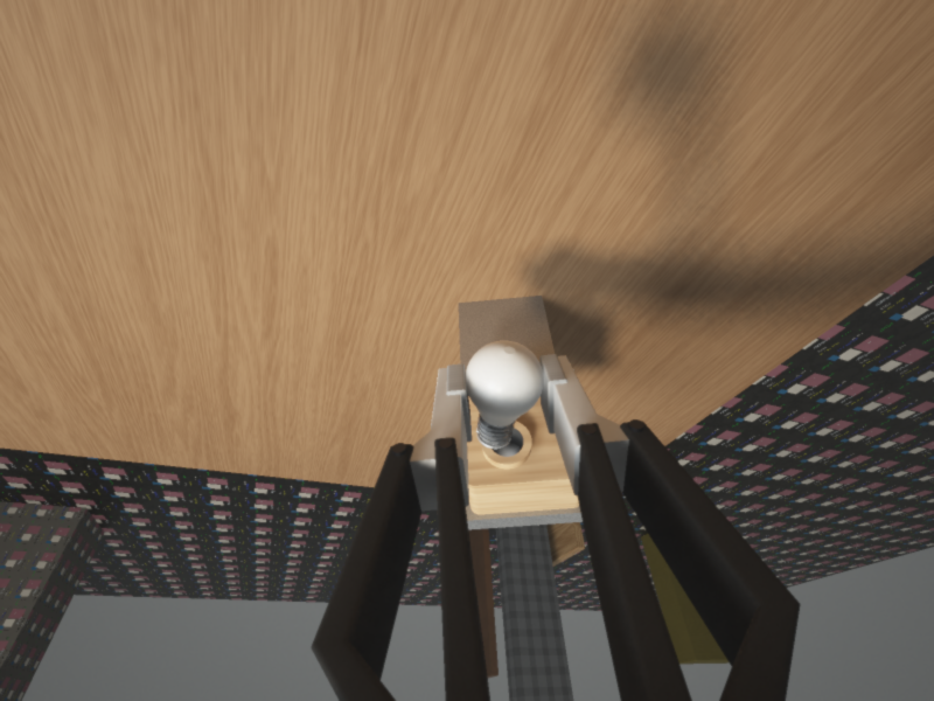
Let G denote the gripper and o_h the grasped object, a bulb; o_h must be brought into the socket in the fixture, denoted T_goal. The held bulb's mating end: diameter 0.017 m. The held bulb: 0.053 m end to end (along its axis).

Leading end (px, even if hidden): (493, 435)
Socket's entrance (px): (506, 441)
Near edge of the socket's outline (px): (507, 456)
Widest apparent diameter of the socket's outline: 34 px
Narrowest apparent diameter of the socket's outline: 31 px
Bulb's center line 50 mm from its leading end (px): (508, 355)
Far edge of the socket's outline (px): (505, 426)
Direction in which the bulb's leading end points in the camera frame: [-0.08, 0.76, 0.65]
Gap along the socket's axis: 17 mm
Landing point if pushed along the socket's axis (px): (495, 452)
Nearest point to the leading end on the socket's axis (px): (505, 423)
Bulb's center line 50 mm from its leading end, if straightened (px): (488, 370)

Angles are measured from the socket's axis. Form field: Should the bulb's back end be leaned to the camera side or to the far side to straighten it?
The back end should be leaned 8.9° to the camera side.

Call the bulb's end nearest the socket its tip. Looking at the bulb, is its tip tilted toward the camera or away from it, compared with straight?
toward

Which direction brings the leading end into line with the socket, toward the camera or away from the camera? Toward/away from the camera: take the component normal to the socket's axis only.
Away

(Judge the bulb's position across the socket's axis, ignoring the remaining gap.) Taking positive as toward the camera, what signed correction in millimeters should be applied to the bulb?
-6 mm

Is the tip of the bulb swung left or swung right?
It's swung left.

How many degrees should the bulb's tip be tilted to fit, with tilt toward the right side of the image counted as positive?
9.5°

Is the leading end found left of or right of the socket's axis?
Left

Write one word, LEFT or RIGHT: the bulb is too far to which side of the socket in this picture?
LEFT
